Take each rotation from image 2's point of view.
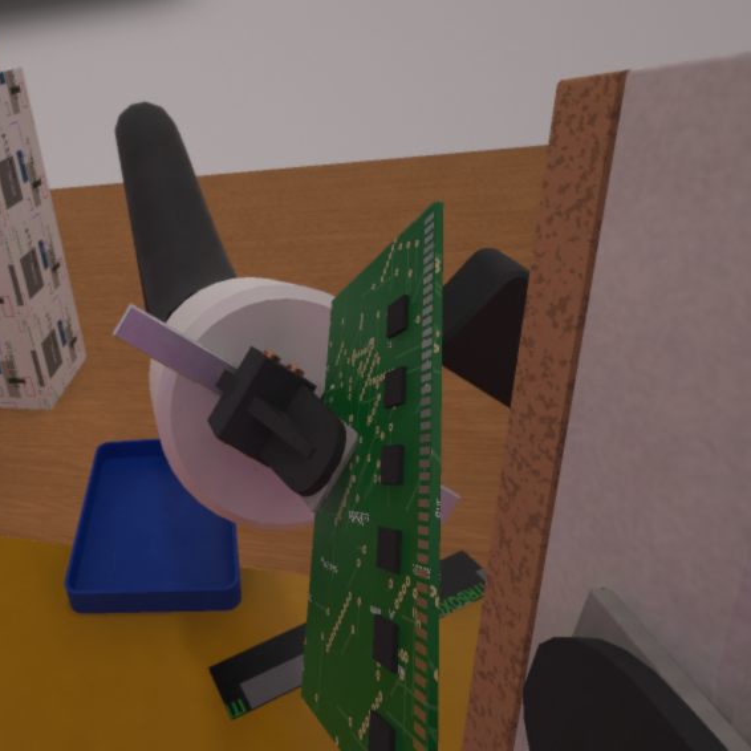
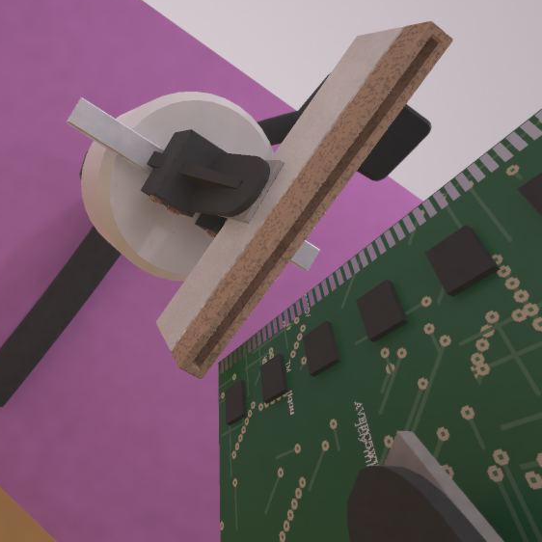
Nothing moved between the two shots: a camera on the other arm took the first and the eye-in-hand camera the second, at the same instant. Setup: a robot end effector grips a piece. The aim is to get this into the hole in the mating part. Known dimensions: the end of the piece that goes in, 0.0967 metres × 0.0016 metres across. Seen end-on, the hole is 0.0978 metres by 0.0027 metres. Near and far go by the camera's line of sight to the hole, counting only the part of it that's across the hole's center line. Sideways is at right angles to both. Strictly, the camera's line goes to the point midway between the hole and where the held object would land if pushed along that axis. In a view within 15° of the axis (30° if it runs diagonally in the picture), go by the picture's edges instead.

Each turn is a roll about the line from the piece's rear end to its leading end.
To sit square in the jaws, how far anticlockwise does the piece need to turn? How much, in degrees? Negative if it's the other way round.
+17.4
